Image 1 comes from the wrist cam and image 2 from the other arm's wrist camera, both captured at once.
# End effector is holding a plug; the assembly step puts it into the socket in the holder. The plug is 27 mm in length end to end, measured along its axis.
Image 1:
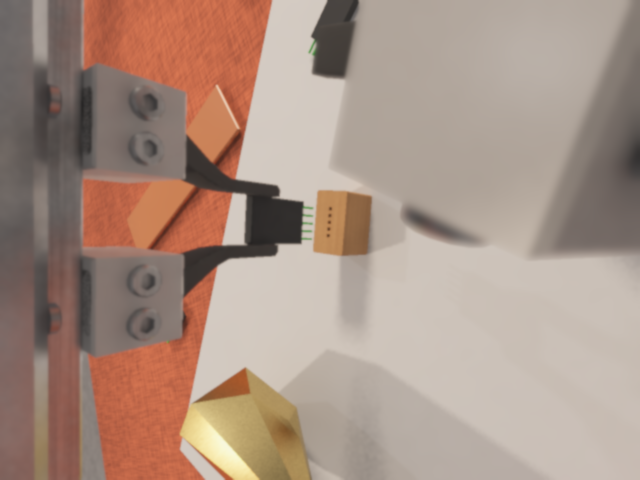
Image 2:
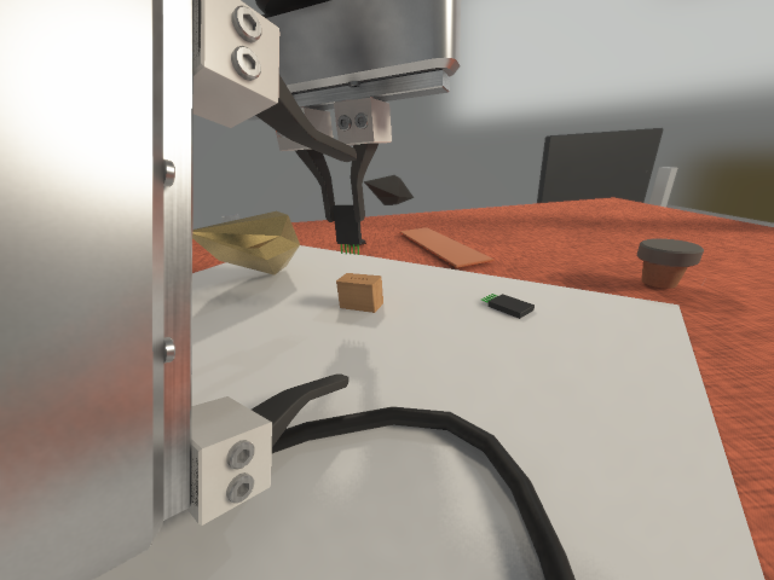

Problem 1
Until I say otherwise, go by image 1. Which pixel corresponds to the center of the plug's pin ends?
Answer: (312, 223)

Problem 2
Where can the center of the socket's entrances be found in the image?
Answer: (329, 222)

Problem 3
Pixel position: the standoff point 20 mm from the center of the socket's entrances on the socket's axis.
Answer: (293, 220)

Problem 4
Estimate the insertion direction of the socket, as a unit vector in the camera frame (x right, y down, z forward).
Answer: [0.62, -0.01, 0.79]

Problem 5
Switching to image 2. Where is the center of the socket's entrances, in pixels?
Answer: (358, 278)

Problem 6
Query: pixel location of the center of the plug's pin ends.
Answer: (350, 254)

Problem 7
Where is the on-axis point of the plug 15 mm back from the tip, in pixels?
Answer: (347, 227)

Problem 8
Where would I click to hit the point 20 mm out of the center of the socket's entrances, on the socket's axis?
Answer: (355, 245)

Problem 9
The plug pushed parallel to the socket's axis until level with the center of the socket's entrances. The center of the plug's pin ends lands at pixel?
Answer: (353, 282)

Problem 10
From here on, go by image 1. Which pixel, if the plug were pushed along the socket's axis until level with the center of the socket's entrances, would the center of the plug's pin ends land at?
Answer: (341, 225)

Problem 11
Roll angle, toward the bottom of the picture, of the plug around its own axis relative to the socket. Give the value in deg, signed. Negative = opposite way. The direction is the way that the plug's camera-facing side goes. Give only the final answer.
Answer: -2

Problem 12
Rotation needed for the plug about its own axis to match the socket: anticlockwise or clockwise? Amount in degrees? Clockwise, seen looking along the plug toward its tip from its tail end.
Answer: 2° clockwise

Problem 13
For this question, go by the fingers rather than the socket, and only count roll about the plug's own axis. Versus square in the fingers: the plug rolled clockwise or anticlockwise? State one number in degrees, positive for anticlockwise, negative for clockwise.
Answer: 0

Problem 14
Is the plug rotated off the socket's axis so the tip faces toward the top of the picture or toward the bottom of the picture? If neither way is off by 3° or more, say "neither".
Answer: neither

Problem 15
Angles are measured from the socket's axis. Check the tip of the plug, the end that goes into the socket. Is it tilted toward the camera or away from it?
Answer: Toward the camera

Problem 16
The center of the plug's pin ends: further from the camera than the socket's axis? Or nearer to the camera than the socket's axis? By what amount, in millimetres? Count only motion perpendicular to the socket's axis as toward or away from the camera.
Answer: 5.5 mm nearer

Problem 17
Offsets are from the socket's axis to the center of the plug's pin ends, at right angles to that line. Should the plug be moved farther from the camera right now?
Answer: Yes

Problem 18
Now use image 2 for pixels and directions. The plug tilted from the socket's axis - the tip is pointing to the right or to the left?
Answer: Left

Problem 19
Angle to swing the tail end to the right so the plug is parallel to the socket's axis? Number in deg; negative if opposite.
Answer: -2
